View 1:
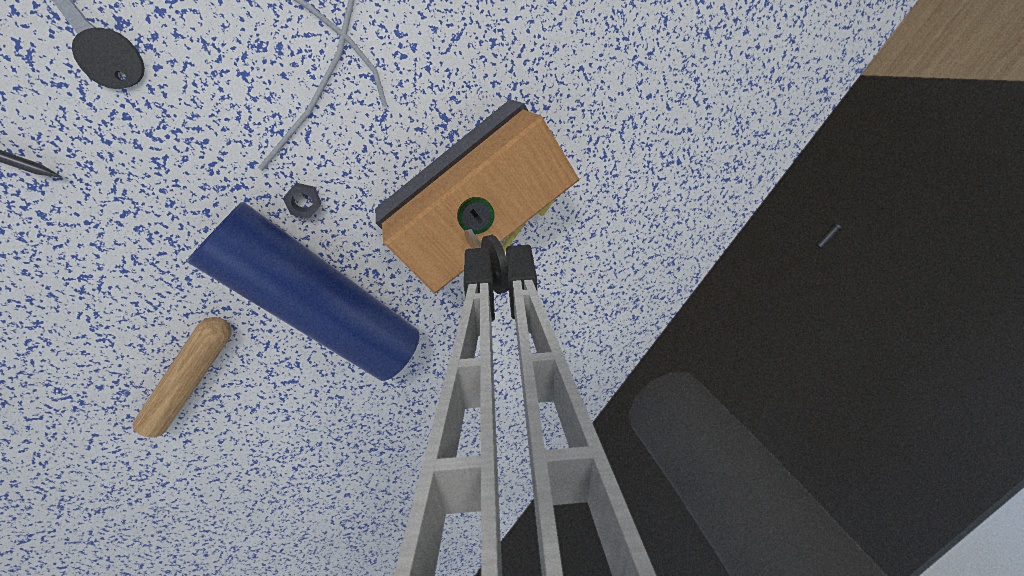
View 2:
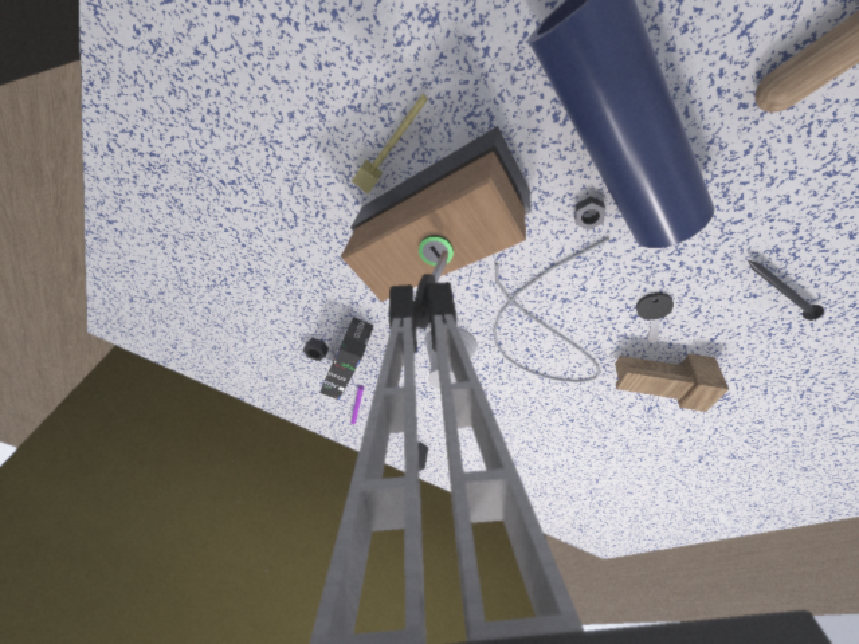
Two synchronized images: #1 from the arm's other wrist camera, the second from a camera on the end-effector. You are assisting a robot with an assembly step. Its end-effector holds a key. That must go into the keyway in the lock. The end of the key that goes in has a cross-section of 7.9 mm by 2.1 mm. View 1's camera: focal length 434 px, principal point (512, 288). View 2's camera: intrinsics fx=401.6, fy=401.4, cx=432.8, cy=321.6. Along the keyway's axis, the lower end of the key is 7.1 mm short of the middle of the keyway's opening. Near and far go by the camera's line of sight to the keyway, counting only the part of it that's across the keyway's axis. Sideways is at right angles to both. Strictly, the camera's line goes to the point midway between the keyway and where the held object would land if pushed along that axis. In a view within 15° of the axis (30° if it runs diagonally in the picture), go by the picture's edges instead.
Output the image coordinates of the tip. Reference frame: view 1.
(466, 232)

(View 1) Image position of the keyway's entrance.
(476, 216)

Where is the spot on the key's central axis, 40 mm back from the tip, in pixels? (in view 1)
(496, 266)

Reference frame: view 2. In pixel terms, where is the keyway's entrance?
(435, 252)

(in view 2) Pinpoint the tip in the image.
(446, 253)

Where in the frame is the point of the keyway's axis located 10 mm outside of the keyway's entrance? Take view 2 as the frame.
(432, 263)

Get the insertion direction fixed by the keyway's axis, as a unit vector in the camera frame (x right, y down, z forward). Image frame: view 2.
[0.16, -0.70, 0.70]

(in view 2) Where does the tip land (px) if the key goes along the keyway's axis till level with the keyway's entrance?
(448, 245)

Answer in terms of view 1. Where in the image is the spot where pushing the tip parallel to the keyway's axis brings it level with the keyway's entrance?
(463, 227)

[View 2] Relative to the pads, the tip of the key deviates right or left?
right

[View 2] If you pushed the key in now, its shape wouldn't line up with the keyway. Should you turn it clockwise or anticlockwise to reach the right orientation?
Turn it anticlockwise.

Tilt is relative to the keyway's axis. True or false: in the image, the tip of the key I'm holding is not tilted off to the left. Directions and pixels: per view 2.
True

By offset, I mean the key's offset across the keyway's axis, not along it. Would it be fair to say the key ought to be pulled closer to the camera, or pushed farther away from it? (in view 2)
pushed

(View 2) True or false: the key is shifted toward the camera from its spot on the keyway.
True

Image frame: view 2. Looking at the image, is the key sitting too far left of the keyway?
No

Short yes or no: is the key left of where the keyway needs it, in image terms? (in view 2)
No
